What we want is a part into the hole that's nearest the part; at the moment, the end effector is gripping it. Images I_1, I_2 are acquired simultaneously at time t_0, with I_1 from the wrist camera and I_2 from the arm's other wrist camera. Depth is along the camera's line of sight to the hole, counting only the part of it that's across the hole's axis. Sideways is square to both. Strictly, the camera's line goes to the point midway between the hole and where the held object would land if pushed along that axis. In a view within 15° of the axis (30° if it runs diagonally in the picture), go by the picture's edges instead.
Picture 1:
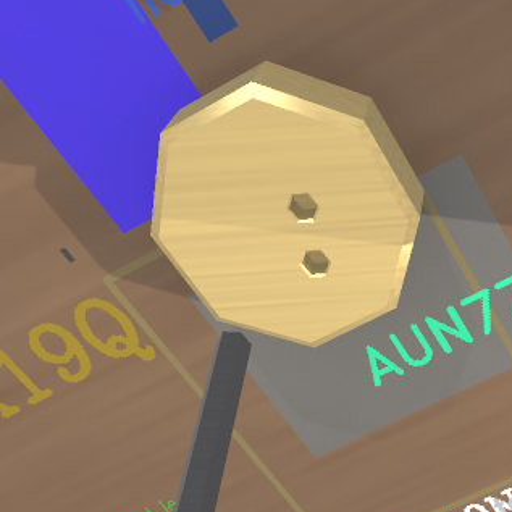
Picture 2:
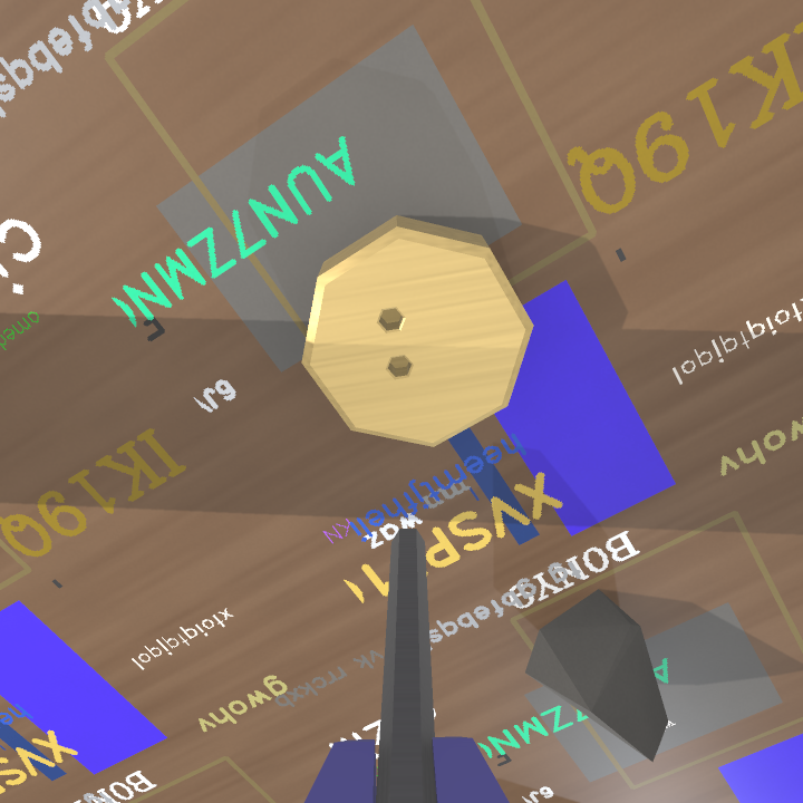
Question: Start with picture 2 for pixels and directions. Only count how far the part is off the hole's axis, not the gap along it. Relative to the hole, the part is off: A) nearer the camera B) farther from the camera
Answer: B
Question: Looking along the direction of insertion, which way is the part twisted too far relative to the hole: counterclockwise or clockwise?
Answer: clockwise
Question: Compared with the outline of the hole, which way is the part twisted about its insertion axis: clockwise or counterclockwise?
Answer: It's twisted clockwise.
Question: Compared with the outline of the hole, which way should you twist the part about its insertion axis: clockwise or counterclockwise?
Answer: Twist it counterclockwise.
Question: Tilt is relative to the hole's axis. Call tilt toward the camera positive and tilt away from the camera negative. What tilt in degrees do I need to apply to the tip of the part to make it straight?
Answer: +11°
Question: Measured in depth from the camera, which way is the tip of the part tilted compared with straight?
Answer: Away from the camera
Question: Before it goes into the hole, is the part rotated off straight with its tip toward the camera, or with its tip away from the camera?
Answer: It's rotated with its tip away from the camera.
